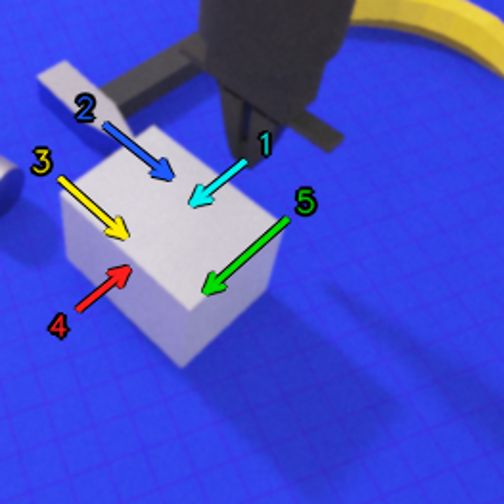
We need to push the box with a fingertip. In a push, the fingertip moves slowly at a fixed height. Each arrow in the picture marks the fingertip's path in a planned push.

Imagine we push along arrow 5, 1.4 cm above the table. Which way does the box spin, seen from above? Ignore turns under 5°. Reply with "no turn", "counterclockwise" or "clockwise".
clockwise
